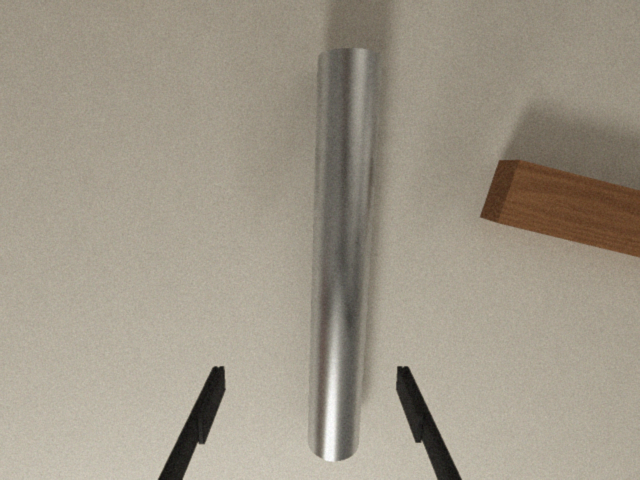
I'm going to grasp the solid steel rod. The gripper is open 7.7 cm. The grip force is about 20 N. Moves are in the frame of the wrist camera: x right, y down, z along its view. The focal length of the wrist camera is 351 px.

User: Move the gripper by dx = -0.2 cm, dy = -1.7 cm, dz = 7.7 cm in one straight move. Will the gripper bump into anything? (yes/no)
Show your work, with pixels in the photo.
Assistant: Path of the gripper's tip: (311, 377) to (311, 307)
Height above the table: 5.4 cm to -2.5 cm
After 5.5 cm, a finger hits the table at (378, 332).
Answer: yes
